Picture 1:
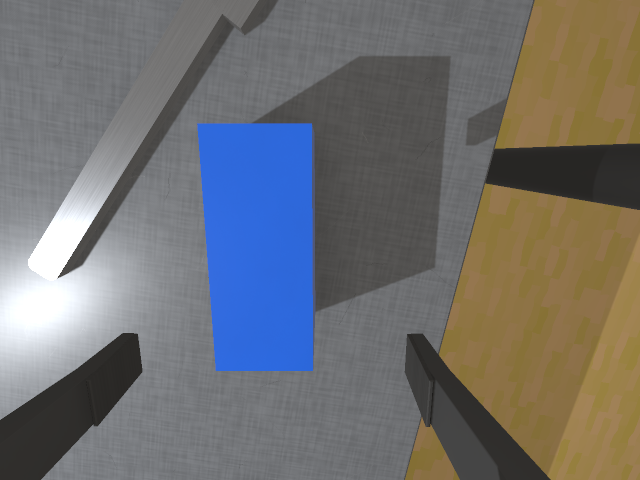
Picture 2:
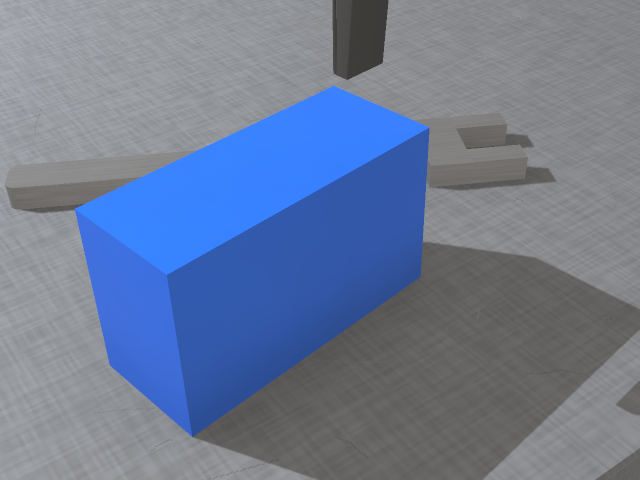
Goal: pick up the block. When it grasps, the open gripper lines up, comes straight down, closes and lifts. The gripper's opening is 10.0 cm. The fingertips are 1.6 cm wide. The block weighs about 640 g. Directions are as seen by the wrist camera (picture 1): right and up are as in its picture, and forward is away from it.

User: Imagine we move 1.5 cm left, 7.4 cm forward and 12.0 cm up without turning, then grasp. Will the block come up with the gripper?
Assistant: No.

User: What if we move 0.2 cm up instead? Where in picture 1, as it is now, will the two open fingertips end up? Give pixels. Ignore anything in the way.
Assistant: (140, 346) and (405, 346)

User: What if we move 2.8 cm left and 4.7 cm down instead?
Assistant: (66, 476) and (330, 476)

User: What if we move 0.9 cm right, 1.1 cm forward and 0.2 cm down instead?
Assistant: (175, 350) and (420, 350)

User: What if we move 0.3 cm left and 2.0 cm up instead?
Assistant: (132, 300) and (397, 301)

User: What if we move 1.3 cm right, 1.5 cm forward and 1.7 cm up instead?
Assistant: (188, 301) and (428, 302)

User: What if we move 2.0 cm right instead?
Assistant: (193, 352) and (458, 353)

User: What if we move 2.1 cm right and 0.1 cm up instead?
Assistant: (197, 350) and (462, 350)

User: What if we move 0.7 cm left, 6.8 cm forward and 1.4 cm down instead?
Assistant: (188, 339) and (365, 339)
